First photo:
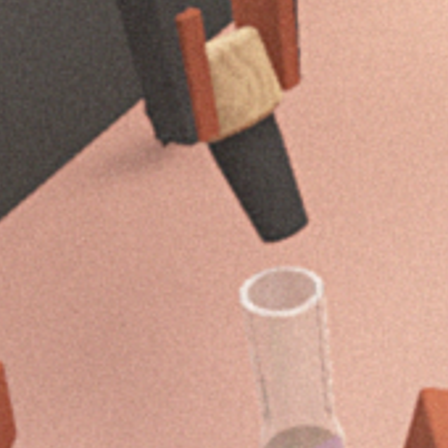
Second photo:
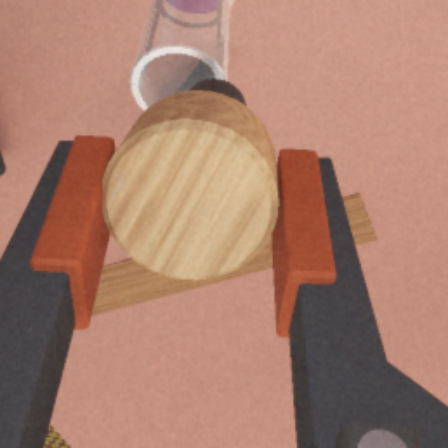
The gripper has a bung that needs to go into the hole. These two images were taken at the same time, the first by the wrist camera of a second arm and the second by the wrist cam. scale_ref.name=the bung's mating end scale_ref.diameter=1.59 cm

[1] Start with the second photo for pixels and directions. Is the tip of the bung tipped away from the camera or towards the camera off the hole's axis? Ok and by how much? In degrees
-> 18° away
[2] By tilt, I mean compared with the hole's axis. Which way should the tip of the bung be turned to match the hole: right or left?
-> Left
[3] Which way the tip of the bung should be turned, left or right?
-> It should be turned to the left.
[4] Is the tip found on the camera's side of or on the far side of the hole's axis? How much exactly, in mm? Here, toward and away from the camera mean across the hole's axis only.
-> 3 mm to the camera's side
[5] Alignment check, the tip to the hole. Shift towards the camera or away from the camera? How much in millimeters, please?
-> 3 mm away
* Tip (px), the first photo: (284,229)
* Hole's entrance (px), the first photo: (281,289)
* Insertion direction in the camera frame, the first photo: [0.10, 0.75, 0.66]
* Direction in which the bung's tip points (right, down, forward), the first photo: [0.39, 0.77, 0.50]
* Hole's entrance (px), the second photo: (178,87)
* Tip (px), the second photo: (214,109)
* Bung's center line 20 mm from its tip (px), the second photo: (204,146)
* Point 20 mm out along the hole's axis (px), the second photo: (169,149)
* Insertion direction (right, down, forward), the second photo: [-0.02, -0.62, 0.79]
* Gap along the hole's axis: 11 mm
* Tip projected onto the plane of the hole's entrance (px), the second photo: (216,78)
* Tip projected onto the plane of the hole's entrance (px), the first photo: (289,270)
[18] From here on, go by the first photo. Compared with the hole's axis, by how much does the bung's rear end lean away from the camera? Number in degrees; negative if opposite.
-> 9
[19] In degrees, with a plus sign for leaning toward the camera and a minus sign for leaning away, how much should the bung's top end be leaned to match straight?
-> +9°
